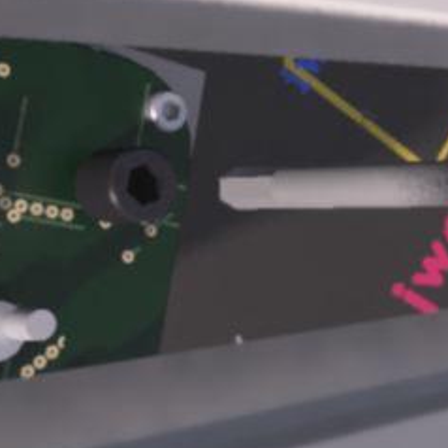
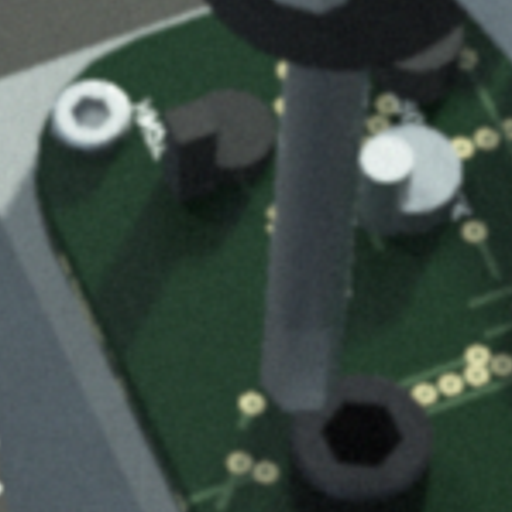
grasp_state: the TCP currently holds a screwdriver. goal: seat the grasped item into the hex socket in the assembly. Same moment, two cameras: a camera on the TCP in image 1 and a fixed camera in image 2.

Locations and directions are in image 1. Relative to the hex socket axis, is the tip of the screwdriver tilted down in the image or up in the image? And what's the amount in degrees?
up, 0.6°
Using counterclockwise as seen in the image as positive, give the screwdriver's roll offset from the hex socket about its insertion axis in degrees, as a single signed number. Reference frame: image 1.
13.0
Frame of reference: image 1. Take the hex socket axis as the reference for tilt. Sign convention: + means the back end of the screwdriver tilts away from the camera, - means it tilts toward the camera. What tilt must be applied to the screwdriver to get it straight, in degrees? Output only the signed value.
+2.3
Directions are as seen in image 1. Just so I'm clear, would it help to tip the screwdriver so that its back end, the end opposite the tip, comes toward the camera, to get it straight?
No
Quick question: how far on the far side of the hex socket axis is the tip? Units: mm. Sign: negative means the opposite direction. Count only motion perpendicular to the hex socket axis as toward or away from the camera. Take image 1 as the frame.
4.5
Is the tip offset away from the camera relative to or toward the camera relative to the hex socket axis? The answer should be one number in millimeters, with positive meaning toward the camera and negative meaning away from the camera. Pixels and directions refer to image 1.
-4.5
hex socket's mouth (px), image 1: (145, 184)
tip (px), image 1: (234, 188)
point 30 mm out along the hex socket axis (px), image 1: (319, 176)
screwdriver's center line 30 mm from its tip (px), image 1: (409, 183)
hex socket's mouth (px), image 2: (361, 434)
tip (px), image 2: (299, 383)
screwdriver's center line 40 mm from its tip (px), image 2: (331, 24)
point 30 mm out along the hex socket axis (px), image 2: (376, 195)
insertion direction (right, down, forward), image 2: [-0.07, 0.47, 0.88]
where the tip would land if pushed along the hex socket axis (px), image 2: (296, 460)
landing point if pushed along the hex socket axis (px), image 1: (179, 190)
